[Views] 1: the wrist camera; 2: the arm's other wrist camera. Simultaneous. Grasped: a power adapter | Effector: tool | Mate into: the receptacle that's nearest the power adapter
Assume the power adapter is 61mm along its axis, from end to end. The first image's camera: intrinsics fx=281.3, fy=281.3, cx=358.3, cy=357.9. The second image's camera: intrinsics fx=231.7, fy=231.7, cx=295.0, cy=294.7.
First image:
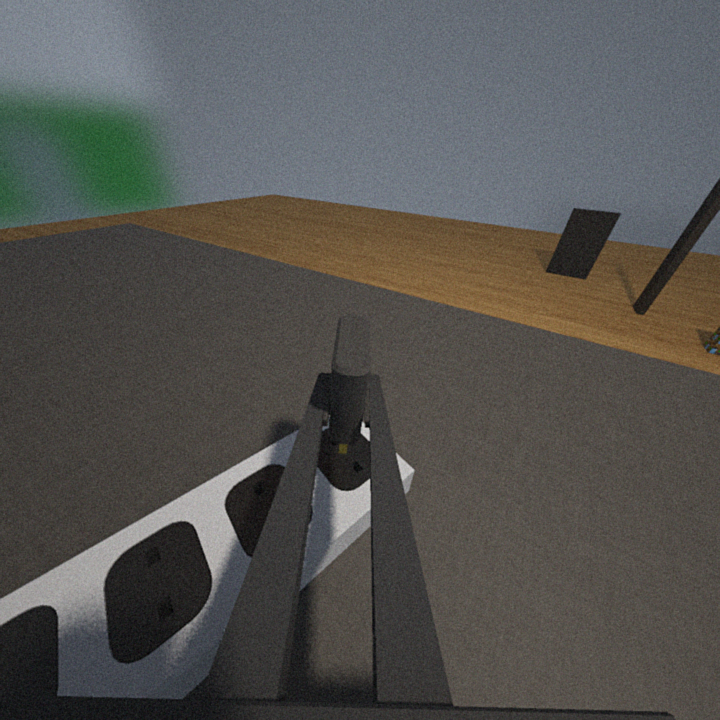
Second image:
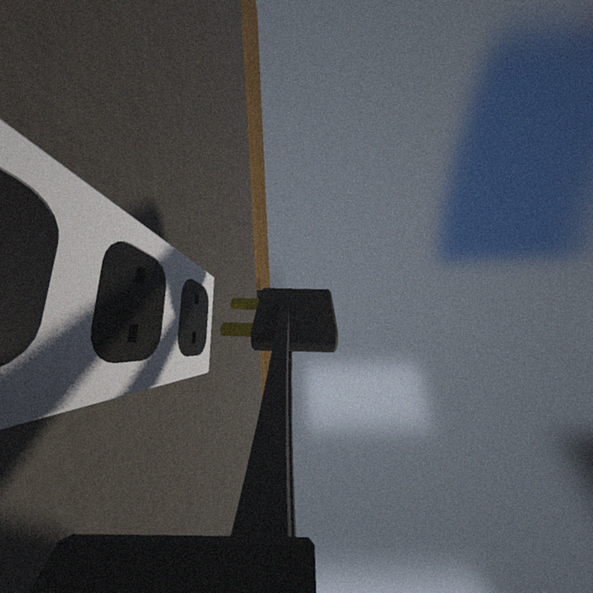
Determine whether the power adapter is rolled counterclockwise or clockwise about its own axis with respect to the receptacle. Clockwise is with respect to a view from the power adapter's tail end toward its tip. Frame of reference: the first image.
Clockwise
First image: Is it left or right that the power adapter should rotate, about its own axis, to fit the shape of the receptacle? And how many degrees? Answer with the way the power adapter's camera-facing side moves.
41.0° right
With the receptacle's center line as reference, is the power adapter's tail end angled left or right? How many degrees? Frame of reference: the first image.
3.2° right
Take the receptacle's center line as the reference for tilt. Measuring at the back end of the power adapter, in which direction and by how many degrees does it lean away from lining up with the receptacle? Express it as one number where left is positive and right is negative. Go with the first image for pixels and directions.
-3.2°
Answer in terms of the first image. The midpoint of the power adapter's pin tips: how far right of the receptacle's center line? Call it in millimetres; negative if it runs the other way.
-0.2
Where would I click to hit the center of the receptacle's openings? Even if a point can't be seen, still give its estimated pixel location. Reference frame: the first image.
(344, 453)
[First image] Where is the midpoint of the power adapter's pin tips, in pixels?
(344, 431)
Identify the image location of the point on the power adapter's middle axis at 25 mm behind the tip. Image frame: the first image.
(347, 399)
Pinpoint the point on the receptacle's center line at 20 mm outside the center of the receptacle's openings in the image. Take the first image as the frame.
(344, 430)
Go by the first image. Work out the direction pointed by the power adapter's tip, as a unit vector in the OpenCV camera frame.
[-0.09, 0.79, 0.60]
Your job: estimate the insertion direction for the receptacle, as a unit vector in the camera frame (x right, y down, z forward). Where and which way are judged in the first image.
[-0.04, 0.80, 0.60]
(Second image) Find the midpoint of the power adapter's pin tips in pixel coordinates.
(227, 315)
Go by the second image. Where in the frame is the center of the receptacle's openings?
(195, 317)
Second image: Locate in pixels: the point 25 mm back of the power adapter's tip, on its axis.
(270, 316)
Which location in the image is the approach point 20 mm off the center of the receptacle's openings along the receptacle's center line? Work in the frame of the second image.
(229, 317)
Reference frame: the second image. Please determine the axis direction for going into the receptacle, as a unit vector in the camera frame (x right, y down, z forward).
[-1.00, 0.03, 0.04]
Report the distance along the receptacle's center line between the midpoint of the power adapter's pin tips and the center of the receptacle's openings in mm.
18.1 mm
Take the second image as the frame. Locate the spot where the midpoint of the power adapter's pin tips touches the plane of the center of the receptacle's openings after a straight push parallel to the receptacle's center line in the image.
(196, 316)
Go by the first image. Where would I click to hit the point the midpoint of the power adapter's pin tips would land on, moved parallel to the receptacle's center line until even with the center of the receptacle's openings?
(343, 451)
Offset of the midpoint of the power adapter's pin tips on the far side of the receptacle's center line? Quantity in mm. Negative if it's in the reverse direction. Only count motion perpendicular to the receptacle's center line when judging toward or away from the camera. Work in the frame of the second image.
0.8
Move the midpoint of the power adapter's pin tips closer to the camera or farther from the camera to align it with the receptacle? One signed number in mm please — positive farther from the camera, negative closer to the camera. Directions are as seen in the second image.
-0.8
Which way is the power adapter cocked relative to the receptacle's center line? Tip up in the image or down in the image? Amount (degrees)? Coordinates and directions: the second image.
2.8° up
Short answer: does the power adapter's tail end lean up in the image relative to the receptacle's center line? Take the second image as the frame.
No
